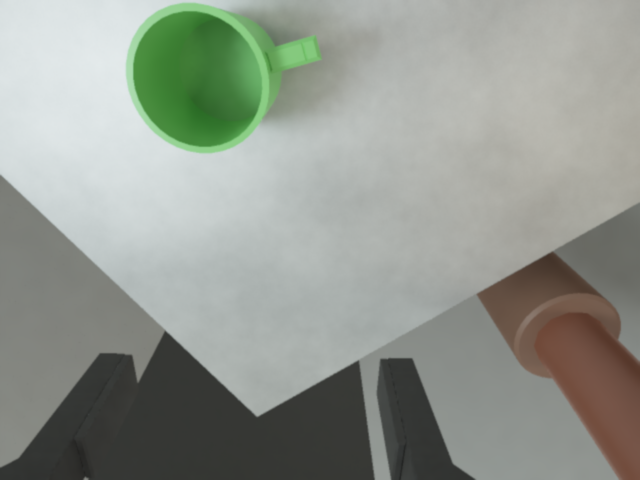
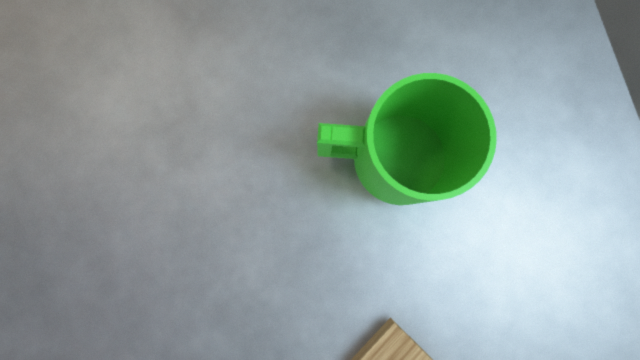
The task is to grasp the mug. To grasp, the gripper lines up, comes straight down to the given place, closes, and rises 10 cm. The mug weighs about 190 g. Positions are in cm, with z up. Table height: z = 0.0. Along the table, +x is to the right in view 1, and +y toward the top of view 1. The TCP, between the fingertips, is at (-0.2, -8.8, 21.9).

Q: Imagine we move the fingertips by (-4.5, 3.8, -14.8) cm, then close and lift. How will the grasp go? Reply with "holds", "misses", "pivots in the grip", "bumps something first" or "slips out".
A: slips out

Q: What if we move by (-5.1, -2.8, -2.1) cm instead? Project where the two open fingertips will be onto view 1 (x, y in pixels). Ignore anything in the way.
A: (31, 392) and (227, 395)

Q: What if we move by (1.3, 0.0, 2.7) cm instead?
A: (146, 450) and (444, 454)
